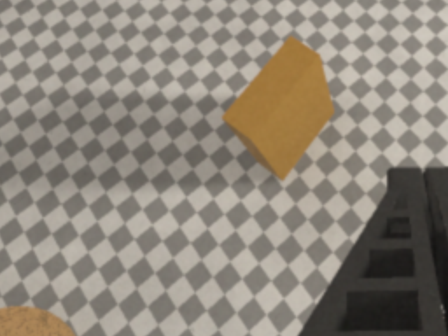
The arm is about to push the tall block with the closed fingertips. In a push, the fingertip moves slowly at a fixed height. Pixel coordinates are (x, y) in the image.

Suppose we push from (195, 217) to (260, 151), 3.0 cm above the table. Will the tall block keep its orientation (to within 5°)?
Yes.
